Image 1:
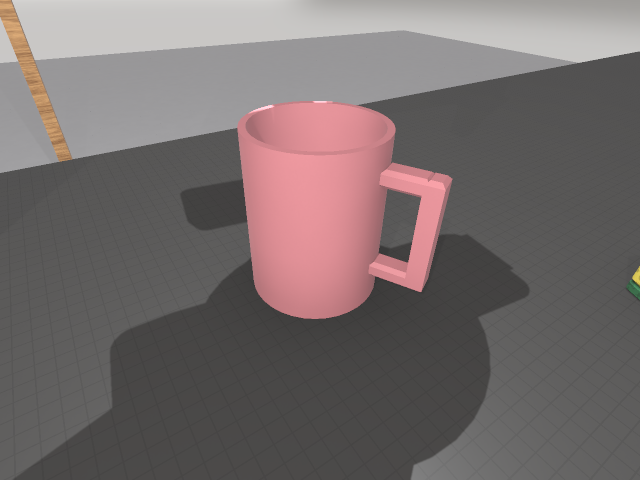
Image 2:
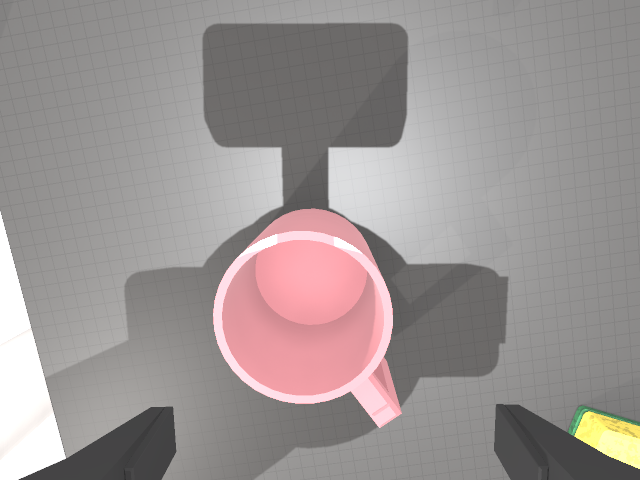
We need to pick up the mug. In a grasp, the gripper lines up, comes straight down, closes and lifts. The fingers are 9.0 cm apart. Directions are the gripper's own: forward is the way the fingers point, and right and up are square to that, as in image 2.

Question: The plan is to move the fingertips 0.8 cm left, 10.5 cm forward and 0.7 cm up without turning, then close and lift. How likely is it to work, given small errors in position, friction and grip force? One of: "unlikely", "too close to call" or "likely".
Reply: likely

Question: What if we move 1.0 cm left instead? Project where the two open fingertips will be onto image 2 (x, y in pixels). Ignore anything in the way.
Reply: (139, 429) and (456, 427)

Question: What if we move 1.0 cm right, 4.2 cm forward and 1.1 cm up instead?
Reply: (237, 336) and (484, 334)

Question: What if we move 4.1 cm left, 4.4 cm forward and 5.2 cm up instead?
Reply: (92, 230) and (343, 226)

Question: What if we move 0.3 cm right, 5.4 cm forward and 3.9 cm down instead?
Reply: (231, 443) and (453, 442)
